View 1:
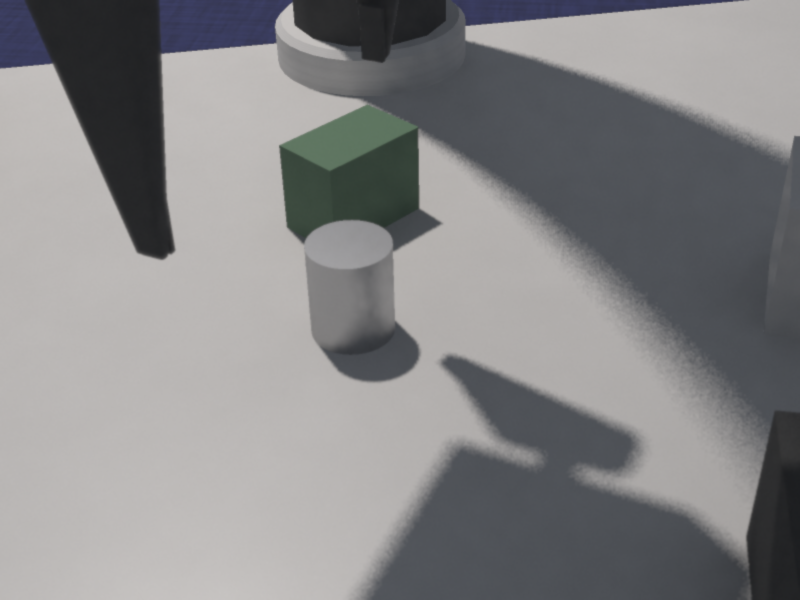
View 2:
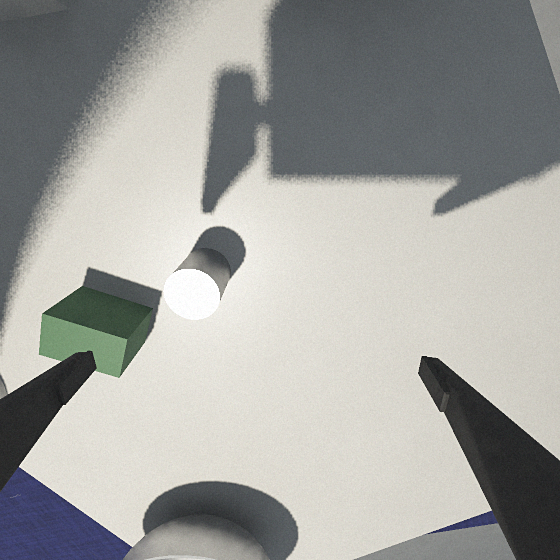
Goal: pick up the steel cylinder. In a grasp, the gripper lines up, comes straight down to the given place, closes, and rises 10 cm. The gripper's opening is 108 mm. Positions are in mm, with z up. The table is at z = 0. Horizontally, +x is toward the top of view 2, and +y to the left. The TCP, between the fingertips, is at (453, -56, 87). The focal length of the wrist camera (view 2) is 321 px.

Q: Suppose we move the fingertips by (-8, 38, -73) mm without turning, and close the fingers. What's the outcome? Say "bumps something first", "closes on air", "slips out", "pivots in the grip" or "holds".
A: holds

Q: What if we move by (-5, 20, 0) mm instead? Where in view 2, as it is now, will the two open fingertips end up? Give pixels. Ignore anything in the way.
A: (40, 370) and (356, 375)

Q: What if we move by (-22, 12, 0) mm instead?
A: (77, 408) and (375, 414)
